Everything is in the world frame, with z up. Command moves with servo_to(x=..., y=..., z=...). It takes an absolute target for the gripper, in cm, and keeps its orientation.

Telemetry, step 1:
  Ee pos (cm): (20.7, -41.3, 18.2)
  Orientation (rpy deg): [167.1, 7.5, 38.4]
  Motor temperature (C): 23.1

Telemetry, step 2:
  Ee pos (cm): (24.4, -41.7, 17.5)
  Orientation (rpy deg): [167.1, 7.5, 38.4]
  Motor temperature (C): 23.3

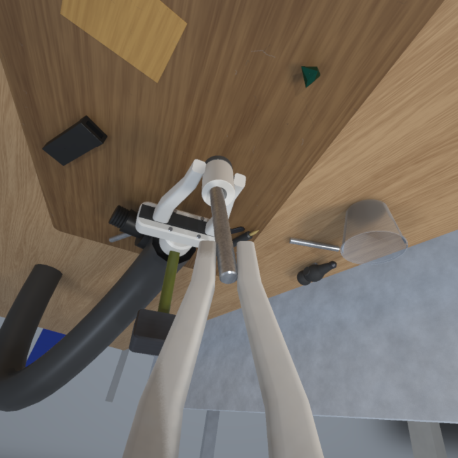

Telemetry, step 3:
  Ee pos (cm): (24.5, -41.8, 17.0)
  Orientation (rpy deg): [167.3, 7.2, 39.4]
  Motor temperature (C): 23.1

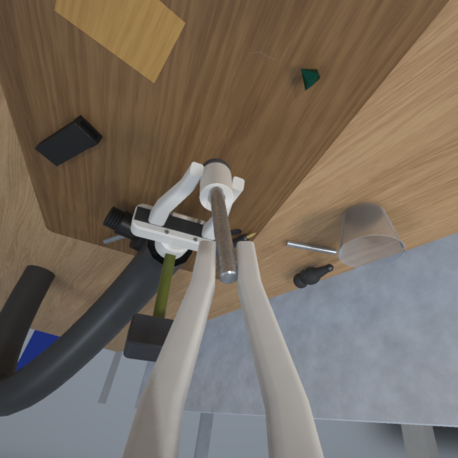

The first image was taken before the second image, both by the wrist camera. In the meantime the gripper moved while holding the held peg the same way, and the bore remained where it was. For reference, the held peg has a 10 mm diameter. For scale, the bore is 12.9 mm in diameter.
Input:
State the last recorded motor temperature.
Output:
23.1 C
